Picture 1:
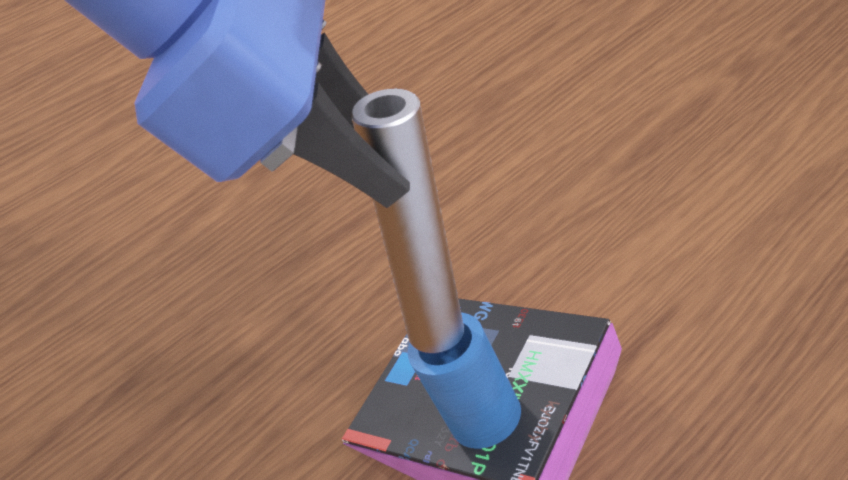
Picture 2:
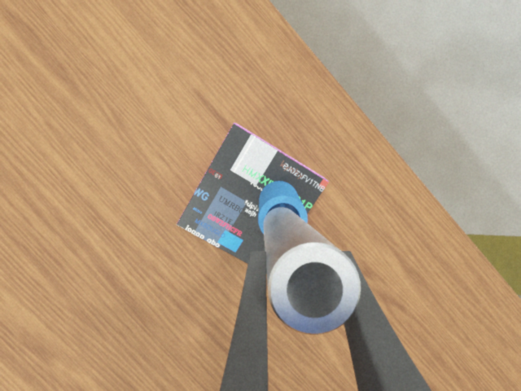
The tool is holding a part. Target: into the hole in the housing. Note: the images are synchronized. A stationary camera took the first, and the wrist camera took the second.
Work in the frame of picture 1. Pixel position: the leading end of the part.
(435, 331)
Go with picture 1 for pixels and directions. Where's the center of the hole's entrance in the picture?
(444, 342)
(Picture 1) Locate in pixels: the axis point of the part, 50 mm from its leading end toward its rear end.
(418, 254)
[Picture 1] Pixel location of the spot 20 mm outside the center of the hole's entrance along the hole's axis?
(429, 315)
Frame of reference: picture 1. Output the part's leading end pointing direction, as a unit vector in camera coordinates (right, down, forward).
[0.17, 0.75, 0.63]
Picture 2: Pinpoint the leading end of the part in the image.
(281, 225)
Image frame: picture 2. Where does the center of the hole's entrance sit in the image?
(282, 219)
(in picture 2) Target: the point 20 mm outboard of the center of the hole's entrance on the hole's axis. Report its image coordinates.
(284, 228)
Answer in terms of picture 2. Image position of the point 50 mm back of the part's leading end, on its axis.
(287, 237)
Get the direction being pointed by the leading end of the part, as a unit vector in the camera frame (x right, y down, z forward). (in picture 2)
[-0.01, -0.02, 1.00]
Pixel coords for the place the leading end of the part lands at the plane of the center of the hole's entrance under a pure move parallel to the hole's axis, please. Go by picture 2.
(280, 222)
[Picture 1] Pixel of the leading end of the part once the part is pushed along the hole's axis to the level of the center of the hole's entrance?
(441, 340)
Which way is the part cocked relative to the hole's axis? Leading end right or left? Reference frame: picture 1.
left
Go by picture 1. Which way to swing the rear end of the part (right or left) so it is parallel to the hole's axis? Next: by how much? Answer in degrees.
left, 11°
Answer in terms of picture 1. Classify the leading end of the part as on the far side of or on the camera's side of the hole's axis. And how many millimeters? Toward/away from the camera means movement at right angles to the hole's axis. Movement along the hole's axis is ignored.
far side, 2.4 mm
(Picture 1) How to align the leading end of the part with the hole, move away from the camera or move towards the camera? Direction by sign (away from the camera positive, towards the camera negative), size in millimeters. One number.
-2.4
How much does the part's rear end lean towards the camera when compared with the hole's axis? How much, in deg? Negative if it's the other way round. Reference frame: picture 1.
4
